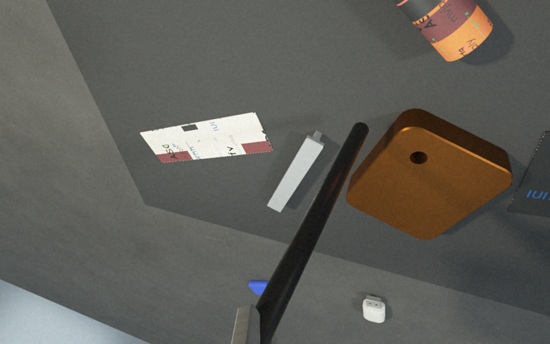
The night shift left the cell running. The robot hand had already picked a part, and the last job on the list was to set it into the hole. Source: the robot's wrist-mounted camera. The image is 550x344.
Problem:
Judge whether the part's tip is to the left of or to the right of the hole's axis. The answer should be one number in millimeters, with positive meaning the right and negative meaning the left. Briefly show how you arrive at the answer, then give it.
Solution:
Tip at (360, 129), hole at (418, 157)
Gap along the axis ≈ 3.7 mm
Pushed straight in, it lands at (362, 124)
Its miss has a component of 61.2 px to the left
Scale that way ≈ 2.2 px/mm
Offset = 61.2 / 2.2 = 27.8 mm
=> -27.8

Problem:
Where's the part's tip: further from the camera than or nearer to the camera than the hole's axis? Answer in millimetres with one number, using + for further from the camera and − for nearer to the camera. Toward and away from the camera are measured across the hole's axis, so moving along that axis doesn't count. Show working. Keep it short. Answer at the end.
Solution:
Tip at (360, 129), hole at (418, 157)
Gap along the axis ≈ 3.7 mm
Pushed straight in, it lands at (362, 124)
Its miss has a component of 26.4 px nearer to the camera
Scale that way ≈ 1.67 px/mm
Offset = 26.4 / 1.67 = 15.8 mm
=> -15.8

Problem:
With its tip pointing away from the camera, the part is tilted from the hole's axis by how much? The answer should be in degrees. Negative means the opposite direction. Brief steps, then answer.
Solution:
Tip at (360, 129)
50 mm back along its center line: (326, 198)
If it were straight, that would be at (339, 208)
The difference has a component of 7.1 px nearer to the camera
At about 1.81 px/mm, that's 7.1 / 1.81 = 3.9 mm
Its back end leans asin(3.9 / 50) = 4° that way, so its tip points further from the camera
=> +4

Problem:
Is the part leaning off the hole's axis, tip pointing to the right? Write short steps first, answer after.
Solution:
Tip at (360, 129)
50 mm back along its center line: (326, 198)
If it were straight, that would be at (339, 208)
The difference has a component of 13.9 px to the left
At about 2.75 px/mm, that's 13.9 / 2.75 = 5.1 mm
Its back end leans asin(5.1 / 50) = 6° that way, so its tip points to the right
=> Yes

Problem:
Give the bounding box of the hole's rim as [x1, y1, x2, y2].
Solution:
[409, 151, 427, 164]

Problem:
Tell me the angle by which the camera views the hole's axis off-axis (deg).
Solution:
40°

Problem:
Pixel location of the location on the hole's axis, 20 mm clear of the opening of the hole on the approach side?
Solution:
(416, 186)

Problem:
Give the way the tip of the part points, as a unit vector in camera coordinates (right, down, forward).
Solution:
[0.43, -0.59, 0.68]

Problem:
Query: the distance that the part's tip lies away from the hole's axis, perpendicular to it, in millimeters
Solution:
32.0 mm
